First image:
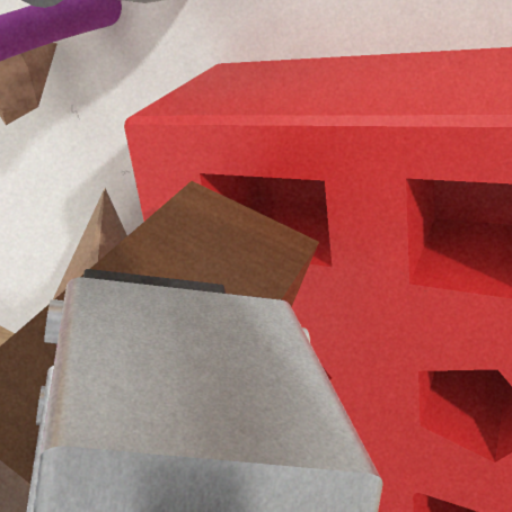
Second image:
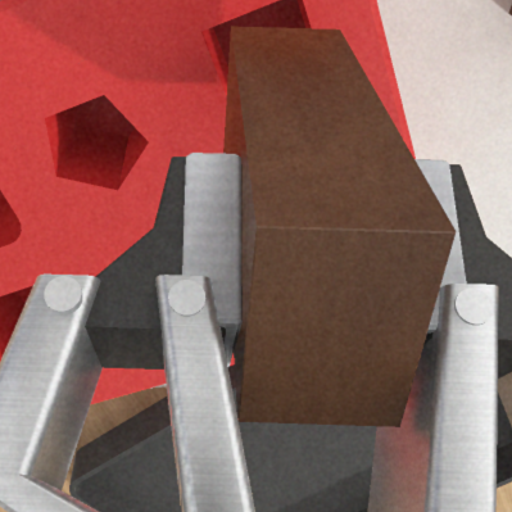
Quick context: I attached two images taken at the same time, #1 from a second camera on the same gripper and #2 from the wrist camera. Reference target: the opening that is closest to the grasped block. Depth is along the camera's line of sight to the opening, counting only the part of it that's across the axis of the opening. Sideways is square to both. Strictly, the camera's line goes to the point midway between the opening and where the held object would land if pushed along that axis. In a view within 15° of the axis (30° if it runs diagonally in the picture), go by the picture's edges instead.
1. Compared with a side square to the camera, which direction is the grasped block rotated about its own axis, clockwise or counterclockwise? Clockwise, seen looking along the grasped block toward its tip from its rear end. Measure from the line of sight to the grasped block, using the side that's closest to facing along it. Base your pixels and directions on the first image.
counterclockwise
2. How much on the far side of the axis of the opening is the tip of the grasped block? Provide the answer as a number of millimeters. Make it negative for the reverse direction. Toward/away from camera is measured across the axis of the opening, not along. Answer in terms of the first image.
0.1
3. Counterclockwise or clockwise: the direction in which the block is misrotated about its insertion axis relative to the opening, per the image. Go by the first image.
clockwise
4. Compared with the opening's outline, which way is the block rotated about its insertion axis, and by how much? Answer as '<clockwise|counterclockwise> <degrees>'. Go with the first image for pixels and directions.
clockwise 23
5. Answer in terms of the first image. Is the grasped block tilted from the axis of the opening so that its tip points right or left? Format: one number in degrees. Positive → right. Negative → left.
0
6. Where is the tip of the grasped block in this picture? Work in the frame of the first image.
(240, 246)
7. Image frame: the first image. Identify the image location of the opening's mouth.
(263, 218)
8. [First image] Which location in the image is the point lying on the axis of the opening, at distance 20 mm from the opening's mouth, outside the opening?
(226, 262)
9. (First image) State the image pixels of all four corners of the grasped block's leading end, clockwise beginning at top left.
(191, 180), (319, 241), (289, 312), (174, 250)
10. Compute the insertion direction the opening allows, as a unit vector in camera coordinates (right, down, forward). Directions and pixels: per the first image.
[0.53, -0.40, 0.74]
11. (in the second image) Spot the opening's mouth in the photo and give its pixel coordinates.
(272, 78)
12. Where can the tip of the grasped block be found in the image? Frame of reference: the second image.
(277, 101)
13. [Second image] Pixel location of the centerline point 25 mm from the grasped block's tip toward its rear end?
(291, 156)
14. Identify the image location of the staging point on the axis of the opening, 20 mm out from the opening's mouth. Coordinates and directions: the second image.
(281, 114)
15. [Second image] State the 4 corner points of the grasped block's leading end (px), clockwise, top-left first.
(230, 26), (339, 28), (319, 168), (222, 165)
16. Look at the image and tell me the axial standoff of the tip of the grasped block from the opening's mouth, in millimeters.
13.0
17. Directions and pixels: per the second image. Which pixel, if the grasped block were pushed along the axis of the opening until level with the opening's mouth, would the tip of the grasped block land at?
(272, 78)
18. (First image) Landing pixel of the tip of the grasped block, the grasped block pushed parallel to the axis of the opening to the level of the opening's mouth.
(263, 219)
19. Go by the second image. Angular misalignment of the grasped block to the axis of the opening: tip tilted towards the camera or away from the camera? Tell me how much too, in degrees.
0 degrees
